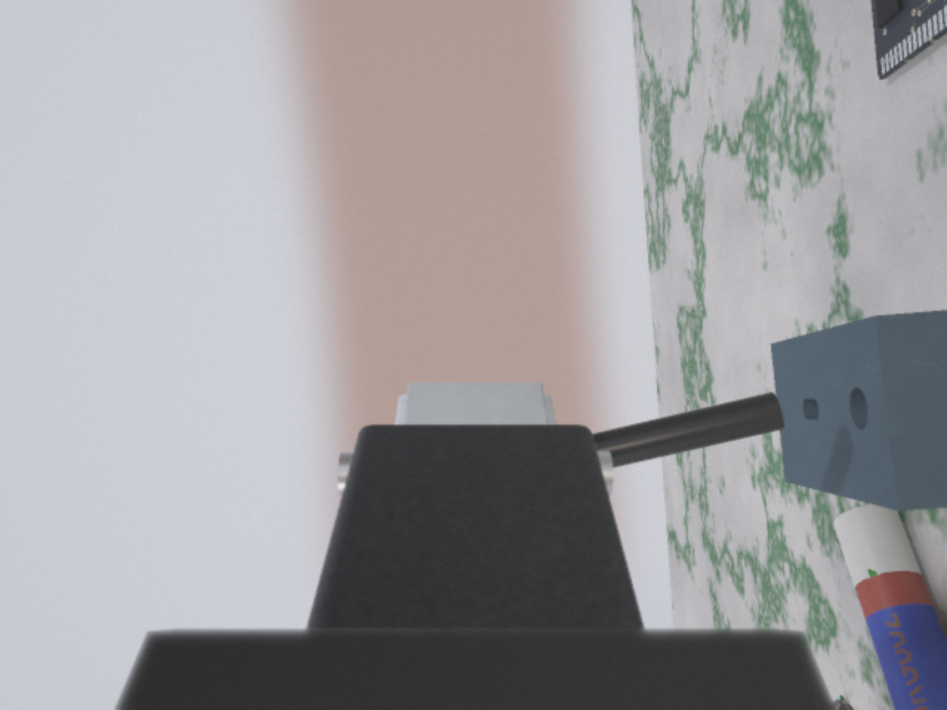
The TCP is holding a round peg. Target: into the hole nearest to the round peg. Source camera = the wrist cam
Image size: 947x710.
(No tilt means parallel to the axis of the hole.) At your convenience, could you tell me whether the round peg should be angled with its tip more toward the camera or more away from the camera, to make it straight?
Away
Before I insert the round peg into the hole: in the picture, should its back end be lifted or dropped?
Lifted
